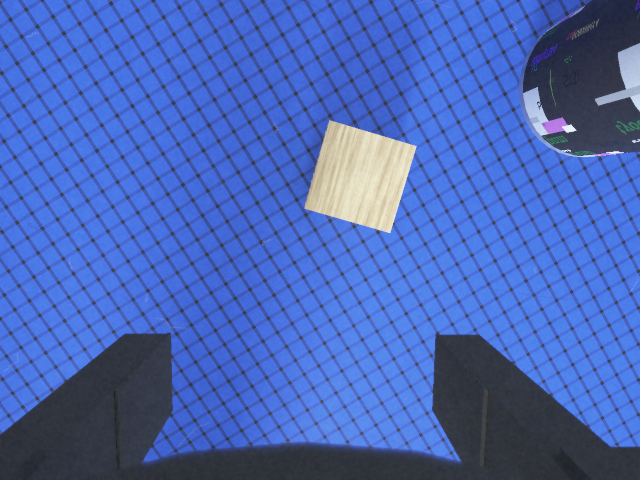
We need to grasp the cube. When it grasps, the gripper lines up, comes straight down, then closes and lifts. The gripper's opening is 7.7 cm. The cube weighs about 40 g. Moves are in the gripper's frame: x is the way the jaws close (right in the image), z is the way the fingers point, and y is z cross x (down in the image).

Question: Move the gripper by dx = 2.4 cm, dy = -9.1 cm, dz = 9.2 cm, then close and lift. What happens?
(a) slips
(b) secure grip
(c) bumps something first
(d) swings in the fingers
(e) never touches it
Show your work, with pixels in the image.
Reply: Open fingertips: [276, 107] and [439, 111]
Their height above the table: 2.6 cm
Way in: clear.
The fingers overlap it by 1.5 cm from their tips.
They meet a corner or a slope.
That's too steep for friction to hold.
Answer: a
